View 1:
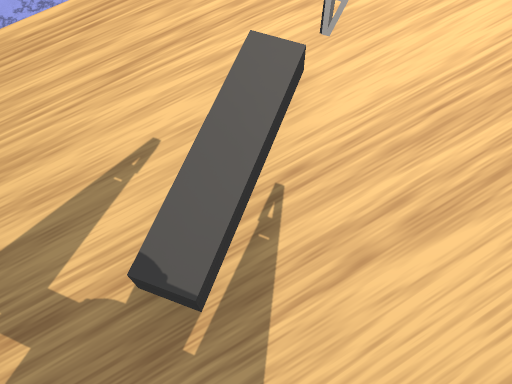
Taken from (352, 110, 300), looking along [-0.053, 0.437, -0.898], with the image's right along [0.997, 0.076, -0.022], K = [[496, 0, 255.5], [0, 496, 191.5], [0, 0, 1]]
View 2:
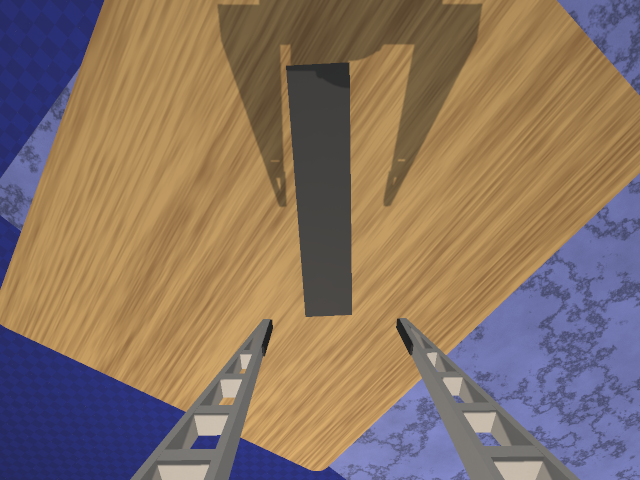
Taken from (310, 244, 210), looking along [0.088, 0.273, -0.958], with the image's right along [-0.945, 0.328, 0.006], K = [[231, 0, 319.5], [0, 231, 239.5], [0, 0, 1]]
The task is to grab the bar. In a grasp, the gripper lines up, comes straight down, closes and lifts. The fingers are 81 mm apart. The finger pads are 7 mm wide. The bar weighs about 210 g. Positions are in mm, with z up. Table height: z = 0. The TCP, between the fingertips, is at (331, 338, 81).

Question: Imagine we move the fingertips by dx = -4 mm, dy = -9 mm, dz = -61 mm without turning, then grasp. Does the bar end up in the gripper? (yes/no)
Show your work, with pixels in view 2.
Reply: Open fingertips: (286, 270) and (376, 270)
Their height above the table: 19 mm
Way in: clear.
The fingers overlap it by 9 mm from their tips.
Width at the pads: 42 mm
Once gripped, the pads press on it about 5° from head-on.
Weight: about 210 g
Center of mass: (323, 206), 56 mm horizontally from the middle of where it's gripped
The pads can hold that.
Answer: yes
